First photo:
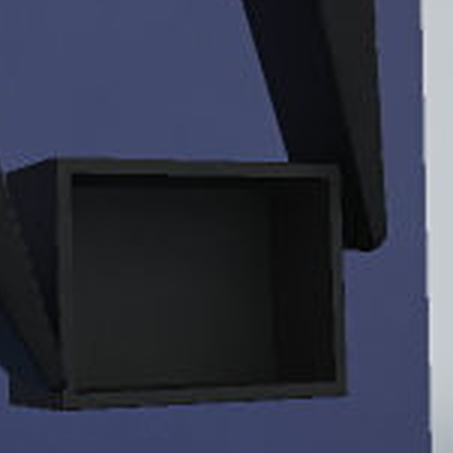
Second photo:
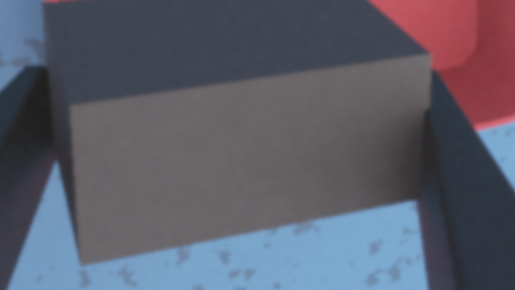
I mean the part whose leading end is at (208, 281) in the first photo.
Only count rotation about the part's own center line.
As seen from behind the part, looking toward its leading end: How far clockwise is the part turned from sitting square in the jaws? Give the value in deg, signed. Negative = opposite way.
-20
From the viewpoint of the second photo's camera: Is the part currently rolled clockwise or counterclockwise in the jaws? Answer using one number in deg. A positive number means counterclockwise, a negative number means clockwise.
+20
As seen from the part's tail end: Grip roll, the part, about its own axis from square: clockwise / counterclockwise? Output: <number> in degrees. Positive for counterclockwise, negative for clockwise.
+20
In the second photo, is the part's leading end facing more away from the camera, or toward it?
away
